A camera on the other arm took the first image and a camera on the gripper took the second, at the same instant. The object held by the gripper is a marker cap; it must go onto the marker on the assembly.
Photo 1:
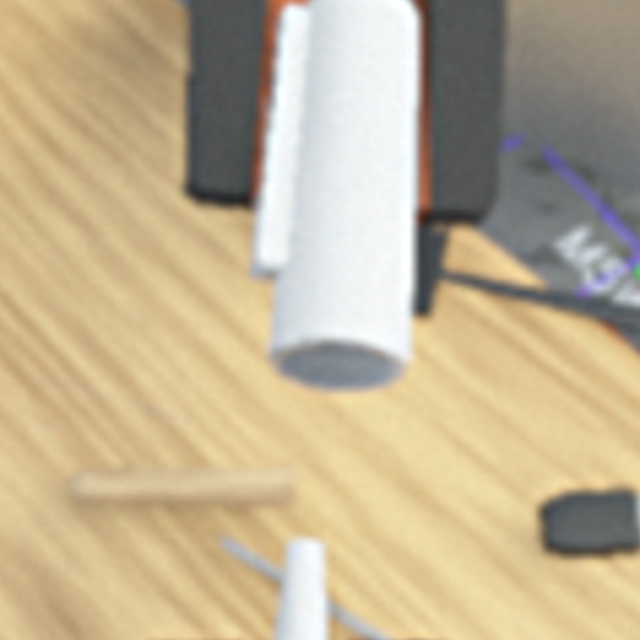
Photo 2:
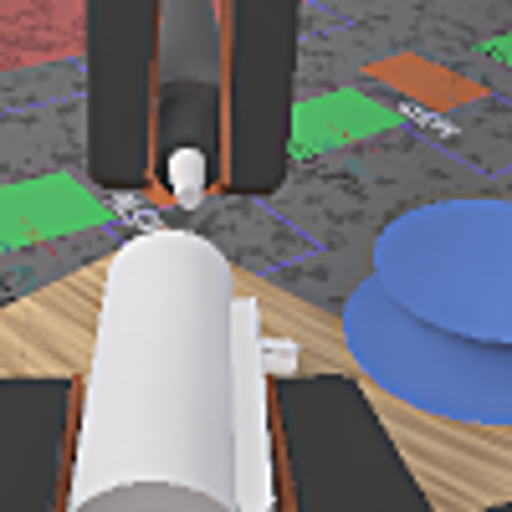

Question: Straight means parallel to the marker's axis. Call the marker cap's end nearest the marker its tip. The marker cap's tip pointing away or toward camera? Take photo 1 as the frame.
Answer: toward
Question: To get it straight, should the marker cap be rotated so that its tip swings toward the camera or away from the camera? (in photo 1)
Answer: Away from the camera
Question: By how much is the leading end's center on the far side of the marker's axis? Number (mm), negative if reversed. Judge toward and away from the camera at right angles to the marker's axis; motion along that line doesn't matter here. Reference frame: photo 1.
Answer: 3
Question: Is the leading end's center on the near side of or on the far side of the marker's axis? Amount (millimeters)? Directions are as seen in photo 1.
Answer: 3 mm to the far side
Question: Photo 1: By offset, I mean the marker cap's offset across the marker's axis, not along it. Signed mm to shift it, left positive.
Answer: 2 mm
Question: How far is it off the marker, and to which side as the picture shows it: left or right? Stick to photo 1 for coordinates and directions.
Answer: 2 mm to the right
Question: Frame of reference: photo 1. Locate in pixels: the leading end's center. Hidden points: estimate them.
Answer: [337, 367]
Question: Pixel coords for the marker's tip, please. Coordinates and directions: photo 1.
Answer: [305, 544]
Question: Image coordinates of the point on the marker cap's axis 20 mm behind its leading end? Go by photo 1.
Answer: [350, 182]
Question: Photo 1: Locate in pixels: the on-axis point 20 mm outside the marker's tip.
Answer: [315, 327]
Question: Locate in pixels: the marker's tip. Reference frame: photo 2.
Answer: [189, 198]
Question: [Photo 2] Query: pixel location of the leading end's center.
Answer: [169, 284]
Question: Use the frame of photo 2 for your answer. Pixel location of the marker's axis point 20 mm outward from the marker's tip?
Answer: [194, 273]
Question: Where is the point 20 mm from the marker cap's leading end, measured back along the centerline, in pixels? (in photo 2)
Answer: [163, 393]
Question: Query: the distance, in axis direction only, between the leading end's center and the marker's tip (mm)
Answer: 17
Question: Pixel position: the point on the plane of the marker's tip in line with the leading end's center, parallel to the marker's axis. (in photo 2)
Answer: [168, 218]
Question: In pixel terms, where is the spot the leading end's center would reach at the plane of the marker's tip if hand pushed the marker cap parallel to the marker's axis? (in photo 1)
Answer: [329, 552]
